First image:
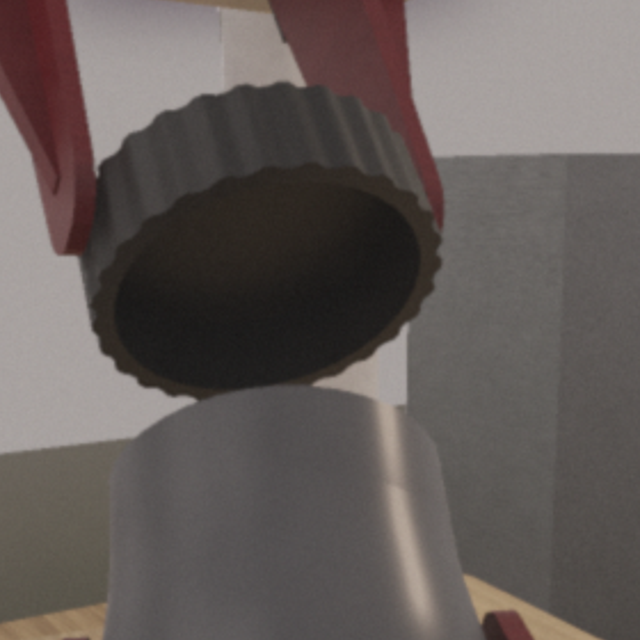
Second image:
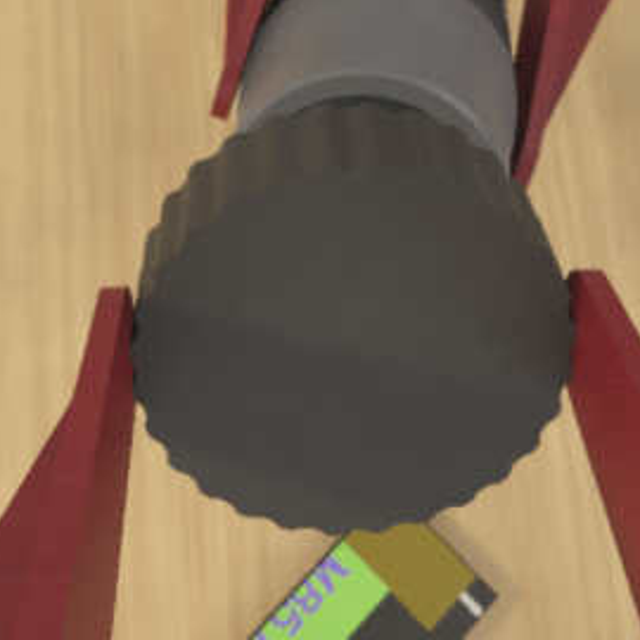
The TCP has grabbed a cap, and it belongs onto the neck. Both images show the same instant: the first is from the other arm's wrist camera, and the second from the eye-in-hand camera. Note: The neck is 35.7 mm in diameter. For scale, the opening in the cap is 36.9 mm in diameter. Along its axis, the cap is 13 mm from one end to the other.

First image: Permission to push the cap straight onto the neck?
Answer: Not yet. Tilt the cap's tail end 8° to the right and 2° away from the viewer, pivoting on its leading end. Shift the cap 2 mm to the left and 3 mm away from the viewer. Then guide it straight on.
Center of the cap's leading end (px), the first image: (269, 296)
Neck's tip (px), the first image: (274, 479)
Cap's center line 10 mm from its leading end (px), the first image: (251, 233)
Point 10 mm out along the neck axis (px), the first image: (267, 405)
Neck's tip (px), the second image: (363, 205)
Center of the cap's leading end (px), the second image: (345, 287)
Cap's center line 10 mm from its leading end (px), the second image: (353, 345)
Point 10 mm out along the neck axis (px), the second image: (358, 247)
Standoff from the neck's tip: 24 mm
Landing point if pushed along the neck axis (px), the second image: (361, 180)
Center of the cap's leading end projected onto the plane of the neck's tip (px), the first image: (286, 463)

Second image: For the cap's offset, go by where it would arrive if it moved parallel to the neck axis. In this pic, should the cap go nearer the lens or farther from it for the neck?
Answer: Farther

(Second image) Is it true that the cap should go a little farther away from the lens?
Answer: Yes
